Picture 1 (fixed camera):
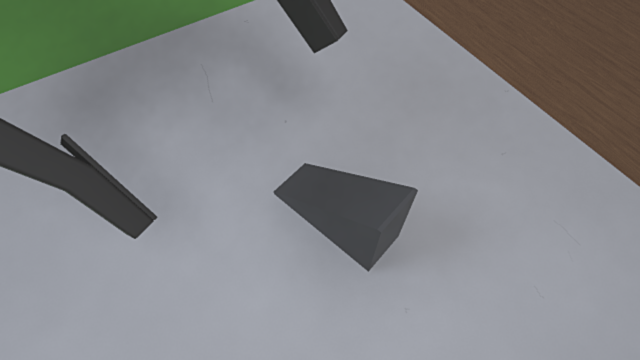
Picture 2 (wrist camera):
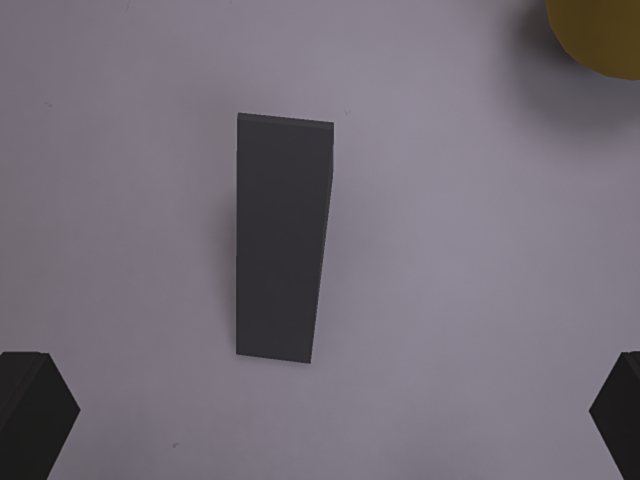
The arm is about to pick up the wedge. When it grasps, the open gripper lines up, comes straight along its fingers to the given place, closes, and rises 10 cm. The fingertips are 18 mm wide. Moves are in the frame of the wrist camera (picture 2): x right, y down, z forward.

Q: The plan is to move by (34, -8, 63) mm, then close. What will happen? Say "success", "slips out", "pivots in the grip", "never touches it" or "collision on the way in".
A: collision on the way in
